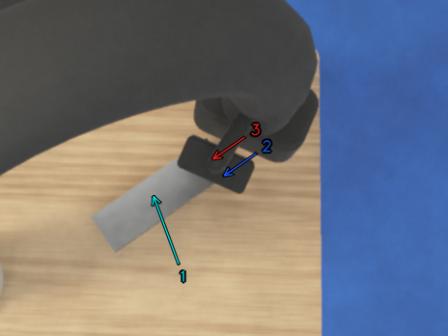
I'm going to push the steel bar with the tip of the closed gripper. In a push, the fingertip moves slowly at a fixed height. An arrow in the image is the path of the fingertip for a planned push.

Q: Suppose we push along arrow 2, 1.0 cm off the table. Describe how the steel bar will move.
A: It slides along with almost no turn.
